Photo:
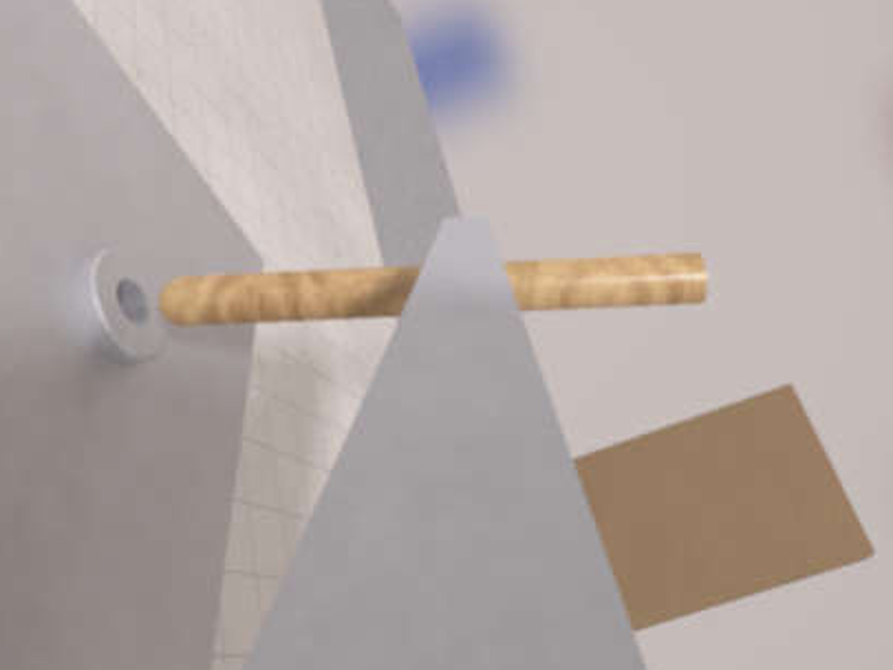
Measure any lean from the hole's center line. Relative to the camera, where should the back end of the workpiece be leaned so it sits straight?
Toward the camera
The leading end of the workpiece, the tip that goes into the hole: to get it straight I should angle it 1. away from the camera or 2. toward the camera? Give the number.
1
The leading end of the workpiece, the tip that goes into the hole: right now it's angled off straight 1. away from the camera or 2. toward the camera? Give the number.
2
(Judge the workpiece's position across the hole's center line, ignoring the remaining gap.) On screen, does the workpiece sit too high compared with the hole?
No
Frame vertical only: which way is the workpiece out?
Toward the bottom
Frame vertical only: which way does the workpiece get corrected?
Toward the top
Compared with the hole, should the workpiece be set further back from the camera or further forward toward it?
Further back
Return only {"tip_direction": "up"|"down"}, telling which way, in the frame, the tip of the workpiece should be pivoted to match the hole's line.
{"tip_direction": "down"}
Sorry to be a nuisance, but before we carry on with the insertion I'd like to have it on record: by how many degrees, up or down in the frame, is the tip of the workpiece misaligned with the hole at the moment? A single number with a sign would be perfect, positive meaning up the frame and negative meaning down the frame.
+19°
